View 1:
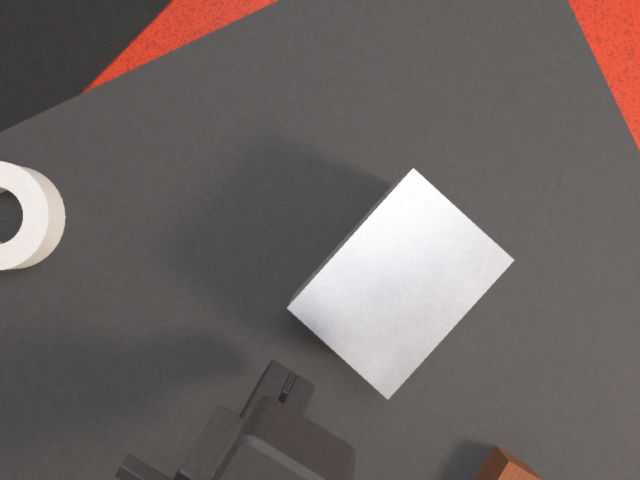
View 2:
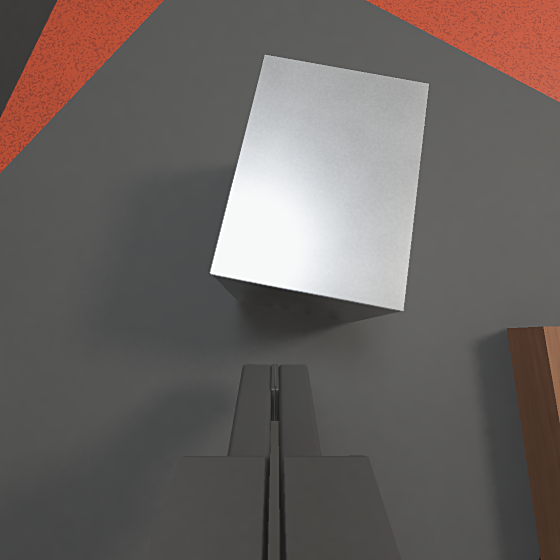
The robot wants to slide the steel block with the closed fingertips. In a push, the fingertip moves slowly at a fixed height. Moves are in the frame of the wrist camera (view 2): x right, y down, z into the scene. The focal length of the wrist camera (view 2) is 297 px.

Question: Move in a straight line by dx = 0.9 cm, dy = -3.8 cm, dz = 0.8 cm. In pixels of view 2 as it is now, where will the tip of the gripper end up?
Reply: [296, 284]

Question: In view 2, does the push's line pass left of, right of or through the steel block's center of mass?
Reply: Through it

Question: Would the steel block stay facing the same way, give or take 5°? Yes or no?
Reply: Yes
